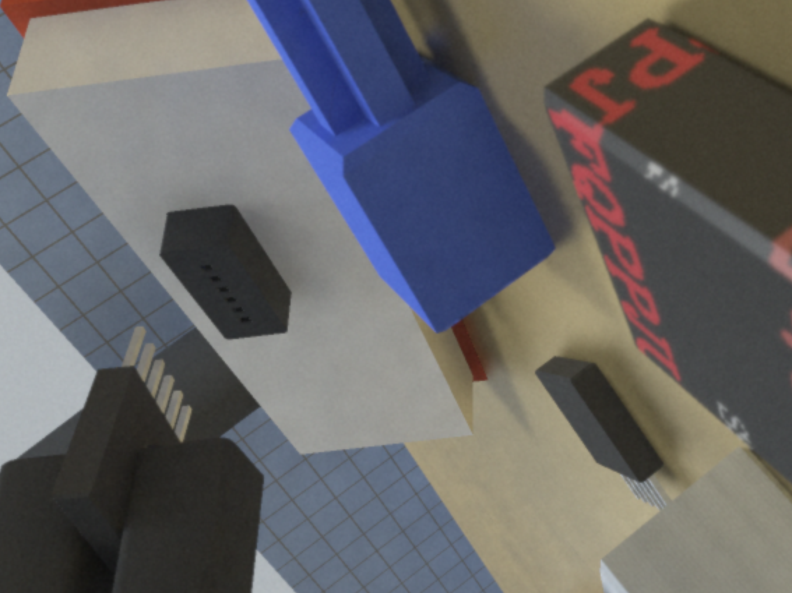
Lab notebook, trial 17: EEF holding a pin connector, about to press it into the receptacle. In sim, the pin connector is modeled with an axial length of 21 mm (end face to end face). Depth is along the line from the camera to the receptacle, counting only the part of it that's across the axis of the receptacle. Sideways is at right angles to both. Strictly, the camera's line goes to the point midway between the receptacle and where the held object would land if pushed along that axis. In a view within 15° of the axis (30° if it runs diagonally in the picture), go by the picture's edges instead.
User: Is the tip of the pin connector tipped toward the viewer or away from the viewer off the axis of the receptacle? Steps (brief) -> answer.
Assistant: If it were straight, the pin connector would be seen about 62° from end-on
It's seen about 52° from end-on
Its back end leans 62 - 52 = 10° toward the viewer, so its tip points away from the viewer
=> Away

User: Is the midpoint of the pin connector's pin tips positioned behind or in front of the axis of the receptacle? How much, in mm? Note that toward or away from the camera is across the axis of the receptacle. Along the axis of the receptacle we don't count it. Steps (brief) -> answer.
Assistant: Tip at (164, 370), receptacle at (227, 295)
Gap along the axis ≈ 21.9 mm
Pushed straight in, it lands at (193, 200)
Its miss has a component of 89.3 px toward the viewer
Scale that way ≈ 4.58 px/mm
Offset = 89.3 / 4.58 = 19.5 mm
=> In front, 19.5 mm

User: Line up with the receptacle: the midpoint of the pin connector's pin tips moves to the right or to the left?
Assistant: Right

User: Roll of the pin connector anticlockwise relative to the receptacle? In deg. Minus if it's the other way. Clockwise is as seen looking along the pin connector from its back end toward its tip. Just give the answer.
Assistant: -1
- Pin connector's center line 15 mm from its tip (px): (125, 493)
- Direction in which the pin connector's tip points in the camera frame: [-0.03, -0.69, 0.72]
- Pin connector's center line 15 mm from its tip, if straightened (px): (141, 508)
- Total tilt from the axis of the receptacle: 12°
